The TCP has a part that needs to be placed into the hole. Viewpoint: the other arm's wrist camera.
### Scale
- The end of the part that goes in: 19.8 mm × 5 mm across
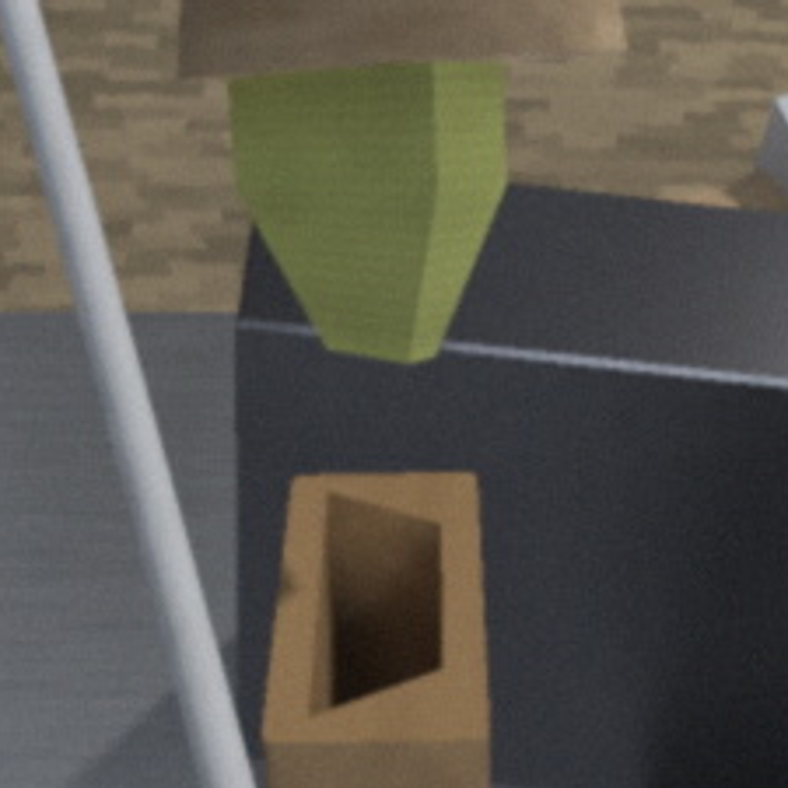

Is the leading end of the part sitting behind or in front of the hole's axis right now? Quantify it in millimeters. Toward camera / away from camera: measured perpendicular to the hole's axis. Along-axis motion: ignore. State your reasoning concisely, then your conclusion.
Tip at (386, 354), hole at (380, 593)
Gap along the axis ≈ 8.6 mm
Pushed straight in, it lands at (392, 529)
Its miss has a component of 62.8 px away from the viewer
Scale that way ≈ 10.31 px/mm
Offset = 62.8 / 10.31 = 6.1 mm
Answer: behind, 6.1 mm
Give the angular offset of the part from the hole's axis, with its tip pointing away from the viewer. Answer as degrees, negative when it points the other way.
-16
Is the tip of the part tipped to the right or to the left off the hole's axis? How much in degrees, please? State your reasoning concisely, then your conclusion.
Tip at (386, 354)
10 mm back along its center line: (375, 113)
If it were straight, that would be at (379, 122)
The difference has a component of 3.0 px to the left
At about 23.94 px/mm, that's 3.0 / 23.94 = 0.1 mm
Its back end leans asin(0.1 / 10) = 1° that way, so its tip points to the right
Answer: right, 1°
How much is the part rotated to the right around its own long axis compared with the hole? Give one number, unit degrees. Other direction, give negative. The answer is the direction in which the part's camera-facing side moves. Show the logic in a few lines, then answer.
Across its tip, its midline runs from (366, 356) to (406, 352)
Matched to the hole, that would run from (363, 355) to (409, 353)
So it's rolled about 28° to the right
Answer: 28
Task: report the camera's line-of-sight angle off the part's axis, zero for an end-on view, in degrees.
84°
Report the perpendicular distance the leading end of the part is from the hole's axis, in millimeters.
6.1 mm
